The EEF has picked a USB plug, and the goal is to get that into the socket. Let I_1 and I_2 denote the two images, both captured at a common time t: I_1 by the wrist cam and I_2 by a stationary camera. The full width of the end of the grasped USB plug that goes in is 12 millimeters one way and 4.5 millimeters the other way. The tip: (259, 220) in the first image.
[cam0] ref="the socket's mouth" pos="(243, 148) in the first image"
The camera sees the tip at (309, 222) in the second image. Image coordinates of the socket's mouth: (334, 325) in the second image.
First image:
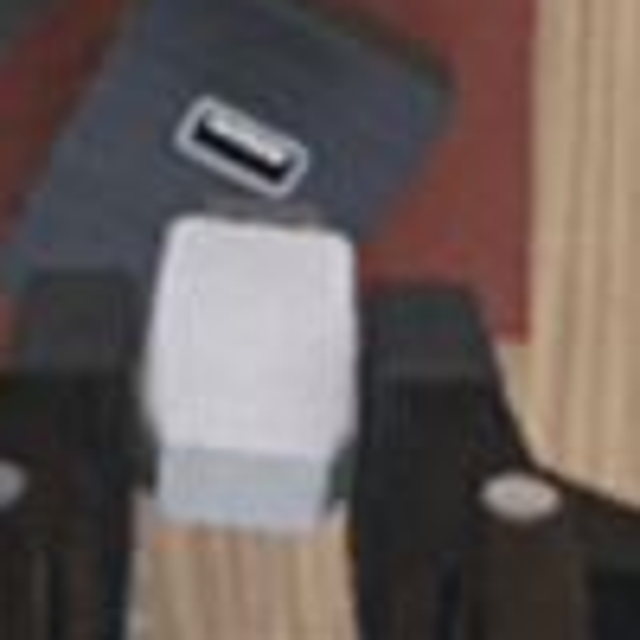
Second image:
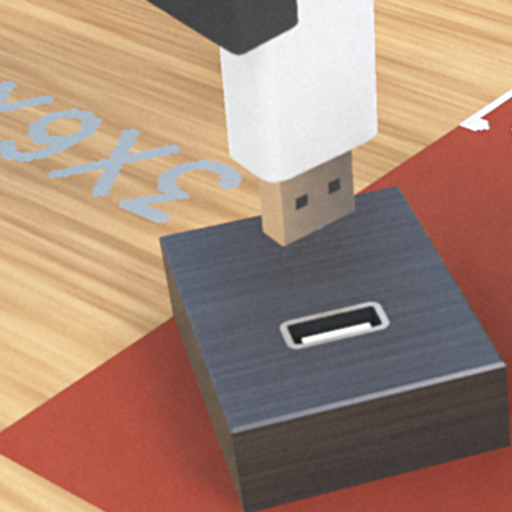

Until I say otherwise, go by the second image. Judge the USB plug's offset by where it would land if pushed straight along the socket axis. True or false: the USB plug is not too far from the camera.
True

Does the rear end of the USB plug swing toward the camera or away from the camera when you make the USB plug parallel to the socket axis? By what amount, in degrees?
4.3° away

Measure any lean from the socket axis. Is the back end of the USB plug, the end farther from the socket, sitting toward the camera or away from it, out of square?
Toward the camera

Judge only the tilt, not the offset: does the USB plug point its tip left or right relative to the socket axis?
left

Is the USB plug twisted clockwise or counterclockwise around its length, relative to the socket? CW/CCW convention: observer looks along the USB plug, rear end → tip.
counterclockwise

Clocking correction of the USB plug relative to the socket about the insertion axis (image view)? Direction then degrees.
CW 23.4 deg
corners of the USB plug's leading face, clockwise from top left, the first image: (205, 194), (318, 207), (313, 246), (201, 233)
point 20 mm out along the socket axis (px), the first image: (234, 231)
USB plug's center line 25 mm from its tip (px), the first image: (252, 327)
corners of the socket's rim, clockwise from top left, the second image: (285, 325), (373, 305), (383, 324), (294, 345)
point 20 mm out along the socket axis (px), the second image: (319, 201)
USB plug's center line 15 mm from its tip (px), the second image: (303, 125)
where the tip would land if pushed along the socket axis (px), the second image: (323, 335)
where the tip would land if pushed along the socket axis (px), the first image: (265, 144)
